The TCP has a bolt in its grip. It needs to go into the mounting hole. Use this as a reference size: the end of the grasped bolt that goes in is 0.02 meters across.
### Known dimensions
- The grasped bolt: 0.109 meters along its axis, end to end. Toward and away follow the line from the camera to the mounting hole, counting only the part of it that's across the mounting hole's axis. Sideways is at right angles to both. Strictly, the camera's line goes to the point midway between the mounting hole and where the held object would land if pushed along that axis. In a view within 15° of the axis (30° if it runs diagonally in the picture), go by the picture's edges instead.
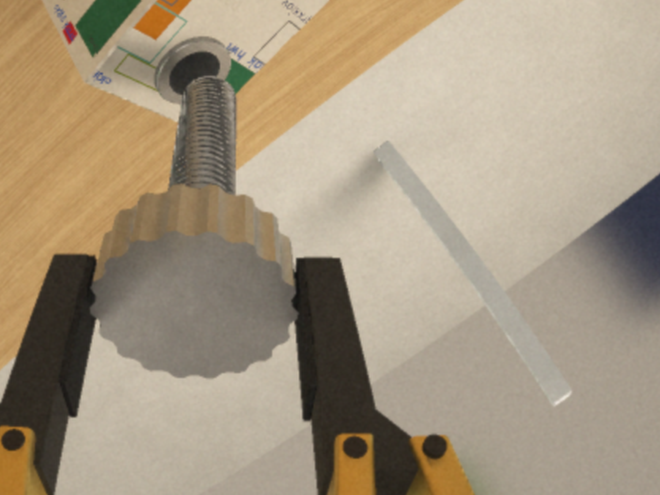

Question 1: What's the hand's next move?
Swing the bolt's rear end 16 degrees right and 28 degrees farther from the camera, pivoting on its leading end. Shift the bolt 0.9 mm right and 1.2 mm closer to the camera. Then slide it straight in.
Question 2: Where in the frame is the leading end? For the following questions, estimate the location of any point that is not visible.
(209, 98)
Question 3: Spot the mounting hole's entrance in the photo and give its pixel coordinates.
(194, 73)
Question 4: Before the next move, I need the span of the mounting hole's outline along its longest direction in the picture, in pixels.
55
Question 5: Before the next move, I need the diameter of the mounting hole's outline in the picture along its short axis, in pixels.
38
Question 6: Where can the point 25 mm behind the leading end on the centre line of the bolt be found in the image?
(206, 131)
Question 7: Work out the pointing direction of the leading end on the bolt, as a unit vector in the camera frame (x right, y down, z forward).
[-0.01, -0.71, 0.70]
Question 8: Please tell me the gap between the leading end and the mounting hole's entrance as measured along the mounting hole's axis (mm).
13.8
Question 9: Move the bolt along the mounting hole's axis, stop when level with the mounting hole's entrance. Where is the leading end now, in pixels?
(194, 76)
